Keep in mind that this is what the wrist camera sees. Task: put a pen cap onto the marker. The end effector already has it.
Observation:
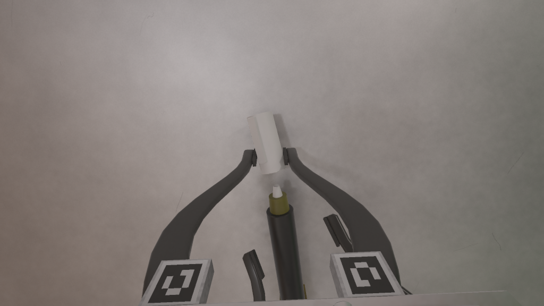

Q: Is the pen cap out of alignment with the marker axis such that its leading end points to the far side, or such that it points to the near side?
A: Near side
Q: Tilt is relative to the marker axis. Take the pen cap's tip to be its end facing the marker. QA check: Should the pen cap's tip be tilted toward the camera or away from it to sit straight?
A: The tip should be tilted 10° away from the camera.
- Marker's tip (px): [276, 185]
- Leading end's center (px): [274, 170]
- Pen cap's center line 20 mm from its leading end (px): [267, 143]
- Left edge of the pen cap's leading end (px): [261, 173]
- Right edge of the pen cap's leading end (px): [286, 167]
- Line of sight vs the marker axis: 66°
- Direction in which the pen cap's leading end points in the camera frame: [0.25, 0.96, 0.08]
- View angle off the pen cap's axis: 80°
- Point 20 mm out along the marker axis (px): [272, 160]
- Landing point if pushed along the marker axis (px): [276, 185]
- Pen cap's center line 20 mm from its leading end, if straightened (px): [270, 143]
